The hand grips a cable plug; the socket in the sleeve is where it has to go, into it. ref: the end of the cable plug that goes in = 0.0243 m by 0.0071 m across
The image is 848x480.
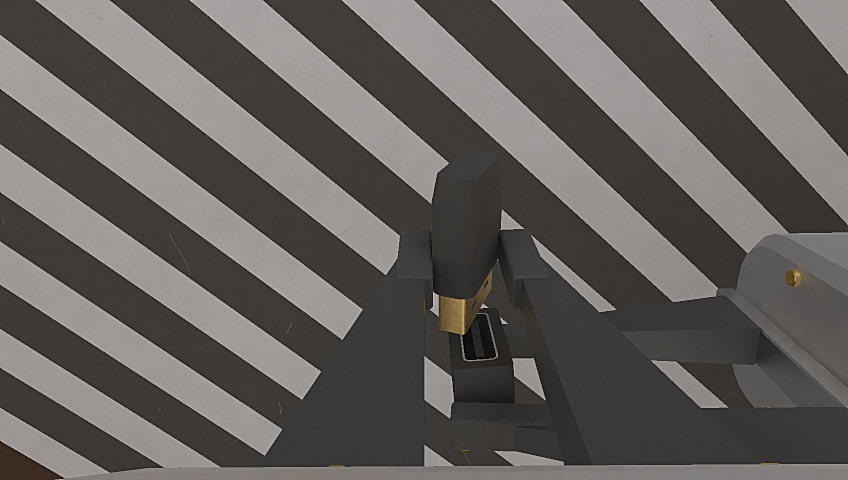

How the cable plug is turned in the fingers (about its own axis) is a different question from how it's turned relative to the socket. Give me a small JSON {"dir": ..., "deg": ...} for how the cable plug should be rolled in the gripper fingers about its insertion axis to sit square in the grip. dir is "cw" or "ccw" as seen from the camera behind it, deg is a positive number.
{"dir": "ccw", "deg": 22}
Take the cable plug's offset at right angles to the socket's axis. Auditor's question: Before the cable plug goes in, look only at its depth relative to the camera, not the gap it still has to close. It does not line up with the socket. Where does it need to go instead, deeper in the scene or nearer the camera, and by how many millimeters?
Deeper in the scene, 1.3 mm
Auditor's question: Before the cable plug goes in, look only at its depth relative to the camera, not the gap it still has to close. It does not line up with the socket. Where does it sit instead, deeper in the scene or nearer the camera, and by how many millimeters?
Nearer the camera, 1.3 mm
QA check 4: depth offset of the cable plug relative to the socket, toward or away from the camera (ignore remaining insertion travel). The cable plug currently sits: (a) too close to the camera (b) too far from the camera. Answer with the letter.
a
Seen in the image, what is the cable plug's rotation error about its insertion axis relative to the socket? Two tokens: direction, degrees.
clockwise 22
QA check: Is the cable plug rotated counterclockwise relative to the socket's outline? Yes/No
No
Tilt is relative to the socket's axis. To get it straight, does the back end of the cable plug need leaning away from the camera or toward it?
Away from the camera
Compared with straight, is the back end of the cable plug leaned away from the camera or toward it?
Toward the camera
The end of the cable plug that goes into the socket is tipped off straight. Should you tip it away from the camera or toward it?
toward
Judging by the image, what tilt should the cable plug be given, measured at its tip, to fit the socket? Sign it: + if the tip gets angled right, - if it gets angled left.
5°
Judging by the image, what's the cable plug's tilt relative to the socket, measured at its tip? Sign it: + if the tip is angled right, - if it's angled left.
-5°
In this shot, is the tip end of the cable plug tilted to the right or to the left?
It's tilted to the left.
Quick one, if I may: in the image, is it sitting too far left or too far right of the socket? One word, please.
left
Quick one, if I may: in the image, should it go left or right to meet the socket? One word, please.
right
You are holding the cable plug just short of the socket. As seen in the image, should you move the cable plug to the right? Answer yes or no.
Yes
